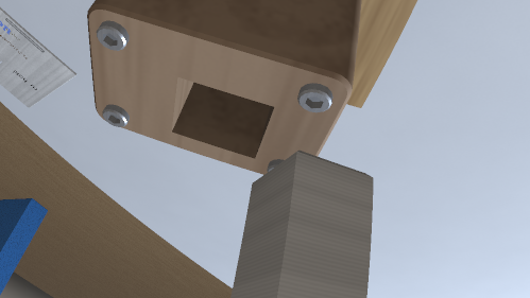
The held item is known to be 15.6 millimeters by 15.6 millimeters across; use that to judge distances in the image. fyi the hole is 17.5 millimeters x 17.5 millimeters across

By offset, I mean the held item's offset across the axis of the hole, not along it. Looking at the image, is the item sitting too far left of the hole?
No
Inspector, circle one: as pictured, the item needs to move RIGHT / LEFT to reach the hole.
Left
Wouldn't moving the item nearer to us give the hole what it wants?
Yes
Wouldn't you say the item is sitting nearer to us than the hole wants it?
No
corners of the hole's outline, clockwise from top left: [177, 77], [274, 106], [255, 158], [171, 131]
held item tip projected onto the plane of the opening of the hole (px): [317, 149]
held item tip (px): [311, 176]
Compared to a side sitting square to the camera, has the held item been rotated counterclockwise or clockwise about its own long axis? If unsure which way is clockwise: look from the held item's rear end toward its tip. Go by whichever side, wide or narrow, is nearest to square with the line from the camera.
clockwise
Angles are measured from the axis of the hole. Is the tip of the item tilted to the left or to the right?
The tip is tilted to the left.
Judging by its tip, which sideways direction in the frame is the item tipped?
Left
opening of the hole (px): [219, 120]
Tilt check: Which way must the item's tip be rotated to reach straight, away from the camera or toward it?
The tip must be rotated 5° away from the camera.
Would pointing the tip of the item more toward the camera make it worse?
Yes
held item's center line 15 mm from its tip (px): [302, 256]
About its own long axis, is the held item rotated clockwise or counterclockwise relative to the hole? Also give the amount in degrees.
clockwise, 17°
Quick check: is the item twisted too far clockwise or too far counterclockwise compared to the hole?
clockwise
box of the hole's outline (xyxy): [171, 77, 274, 158]
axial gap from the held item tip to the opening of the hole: 6.0 mm
